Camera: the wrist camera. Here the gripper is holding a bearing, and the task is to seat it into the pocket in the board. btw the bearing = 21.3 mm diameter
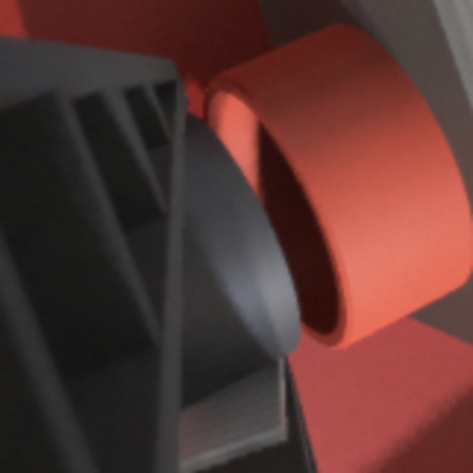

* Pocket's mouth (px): (270, 213)
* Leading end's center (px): (233, 231)
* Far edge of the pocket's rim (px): (239, 228)
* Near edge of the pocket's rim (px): (306, 196)
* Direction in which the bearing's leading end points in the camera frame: [0.87, -0.37, 0.33]
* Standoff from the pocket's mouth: 3.4 mm
